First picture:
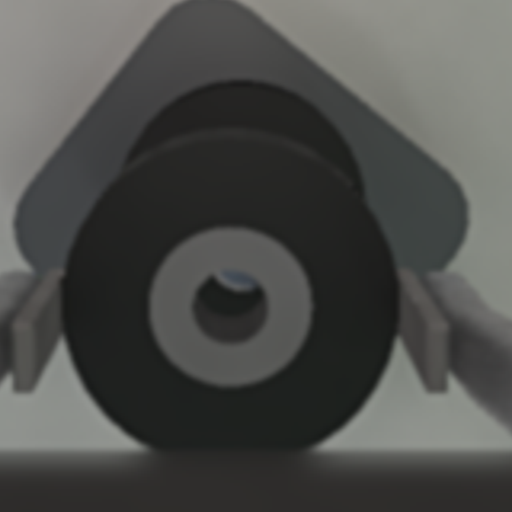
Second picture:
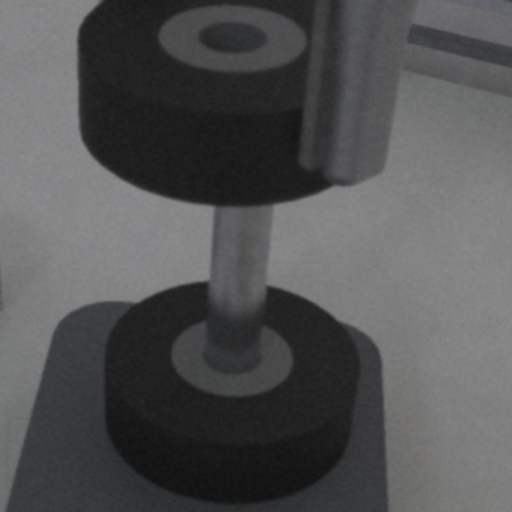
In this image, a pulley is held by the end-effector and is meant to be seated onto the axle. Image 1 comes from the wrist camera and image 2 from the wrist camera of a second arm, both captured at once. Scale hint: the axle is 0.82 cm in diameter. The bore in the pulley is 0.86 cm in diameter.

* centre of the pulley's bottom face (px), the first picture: (230, 283)
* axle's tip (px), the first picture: (243, 258)
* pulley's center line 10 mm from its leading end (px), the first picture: (230, 301)
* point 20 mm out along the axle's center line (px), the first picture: (244, 295)
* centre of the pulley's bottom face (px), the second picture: (226, 129)
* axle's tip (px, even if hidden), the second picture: (249, 138)
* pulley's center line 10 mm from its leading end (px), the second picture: (230, 58)
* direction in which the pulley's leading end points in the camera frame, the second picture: [0.00, 0.76, 0.65]
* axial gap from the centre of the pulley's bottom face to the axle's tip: 1.5 mm
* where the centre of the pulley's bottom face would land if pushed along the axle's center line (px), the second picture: (225, 139)
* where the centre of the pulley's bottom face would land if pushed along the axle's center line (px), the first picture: (230, 280)
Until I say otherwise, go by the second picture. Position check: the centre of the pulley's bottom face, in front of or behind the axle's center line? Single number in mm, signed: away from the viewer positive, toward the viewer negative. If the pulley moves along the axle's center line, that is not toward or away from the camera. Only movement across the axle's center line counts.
-0.5
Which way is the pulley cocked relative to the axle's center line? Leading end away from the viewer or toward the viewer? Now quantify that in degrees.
0°
